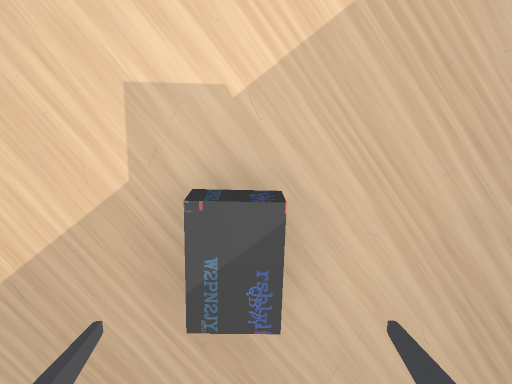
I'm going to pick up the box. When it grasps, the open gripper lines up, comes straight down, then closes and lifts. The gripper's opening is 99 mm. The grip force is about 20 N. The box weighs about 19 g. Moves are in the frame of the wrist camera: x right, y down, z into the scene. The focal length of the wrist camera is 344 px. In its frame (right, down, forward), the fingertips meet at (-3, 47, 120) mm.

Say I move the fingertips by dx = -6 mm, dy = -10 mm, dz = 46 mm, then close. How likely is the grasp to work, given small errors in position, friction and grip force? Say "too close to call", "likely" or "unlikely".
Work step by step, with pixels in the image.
Open fingertips: (132, 268) and (337, 268)
Their height above the table: 21 mm
Way in: clear.
The fingers overlap it by 4 mm from their tips.
Width at the pads: 45 mm
Once gripped, the pads press on it head-on.
Weight: about 19 g
Center of mass: (235, 260), 1 mm horizontally from the middle of where it's gripped
The pads can hold that.
Answer: likely

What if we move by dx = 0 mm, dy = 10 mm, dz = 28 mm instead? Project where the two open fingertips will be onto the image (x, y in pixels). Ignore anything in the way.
(131, 324) and (362, 323)

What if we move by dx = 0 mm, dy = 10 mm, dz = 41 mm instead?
(142, 312) and (354, 312)
